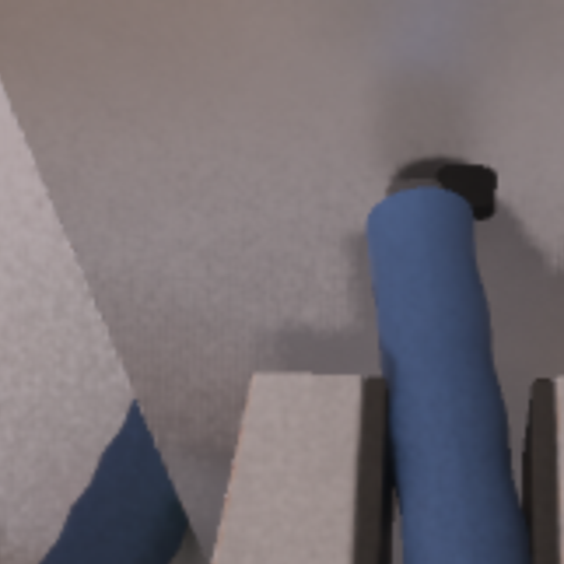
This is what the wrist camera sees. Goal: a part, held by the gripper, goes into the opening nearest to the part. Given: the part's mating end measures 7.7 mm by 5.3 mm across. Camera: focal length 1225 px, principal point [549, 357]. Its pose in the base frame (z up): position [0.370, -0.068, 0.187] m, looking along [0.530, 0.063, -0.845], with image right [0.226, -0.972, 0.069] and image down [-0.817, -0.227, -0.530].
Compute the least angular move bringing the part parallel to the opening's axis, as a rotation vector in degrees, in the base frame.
[0, 0, -8]
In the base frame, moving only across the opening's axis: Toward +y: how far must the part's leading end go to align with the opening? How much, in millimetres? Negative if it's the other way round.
-4.7
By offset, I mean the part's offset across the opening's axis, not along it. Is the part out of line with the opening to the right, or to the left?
left
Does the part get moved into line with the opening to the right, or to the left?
right
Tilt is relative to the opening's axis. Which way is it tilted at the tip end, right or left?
left
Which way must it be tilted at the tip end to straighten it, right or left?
right
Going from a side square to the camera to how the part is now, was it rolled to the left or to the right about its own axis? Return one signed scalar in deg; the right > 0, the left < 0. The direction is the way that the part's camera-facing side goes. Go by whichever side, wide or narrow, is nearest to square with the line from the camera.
4
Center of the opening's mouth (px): [466, 193]
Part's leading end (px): [414, 204]
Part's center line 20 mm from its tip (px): [439, 384]
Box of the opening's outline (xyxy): [435, 164, 497, 220]
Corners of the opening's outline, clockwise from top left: [435, 164], [497, 165], [495, 220], [436, 219]
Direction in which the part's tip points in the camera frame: [-0.17, -0.84, 0.51]
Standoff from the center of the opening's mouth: 1.6 mm
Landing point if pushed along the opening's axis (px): [414, 191]
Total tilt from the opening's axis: 8°
